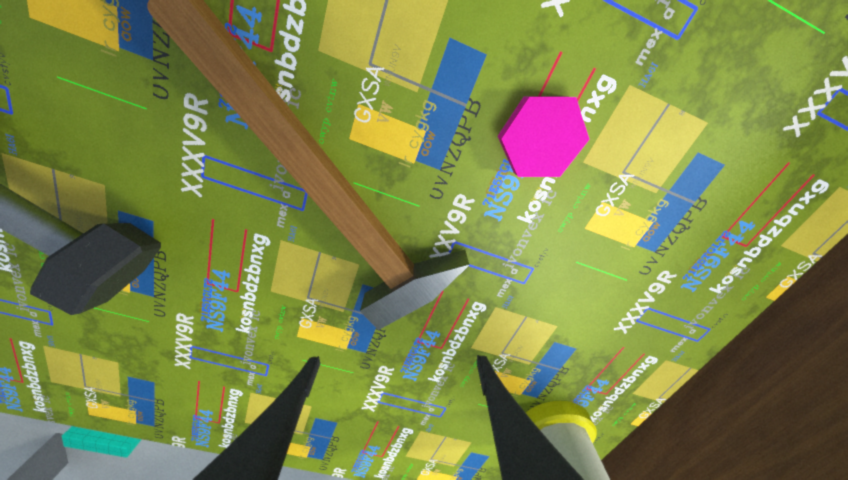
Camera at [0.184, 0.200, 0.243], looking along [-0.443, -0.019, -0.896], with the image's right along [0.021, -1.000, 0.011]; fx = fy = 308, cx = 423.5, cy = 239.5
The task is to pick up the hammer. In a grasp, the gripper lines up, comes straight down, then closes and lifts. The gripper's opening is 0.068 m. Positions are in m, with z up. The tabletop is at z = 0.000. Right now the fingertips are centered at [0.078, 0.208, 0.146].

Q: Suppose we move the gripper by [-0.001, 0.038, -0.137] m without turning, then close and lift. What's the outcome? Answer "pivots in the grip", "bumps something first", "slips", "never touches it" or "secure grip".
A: pivots in the grip

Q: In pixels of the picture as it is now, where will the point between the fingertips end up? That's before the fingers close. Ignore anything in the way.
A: [363, 229]

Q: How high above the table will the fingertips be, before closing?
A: 0.009 m
